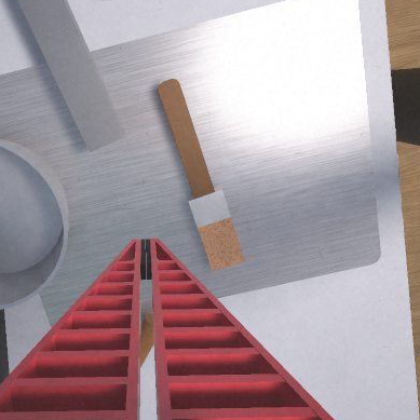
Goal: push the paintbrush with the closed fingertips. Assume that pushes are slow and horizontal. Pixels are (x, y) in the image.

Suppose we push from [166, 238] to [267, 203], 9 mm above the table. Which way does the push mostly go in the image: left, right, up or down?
right

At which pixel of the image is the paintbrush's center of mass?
[202, 188]

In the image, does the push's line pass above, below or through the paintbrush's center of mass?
Below it

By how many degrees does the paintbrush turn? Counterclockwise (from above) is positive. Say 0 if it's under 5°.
41
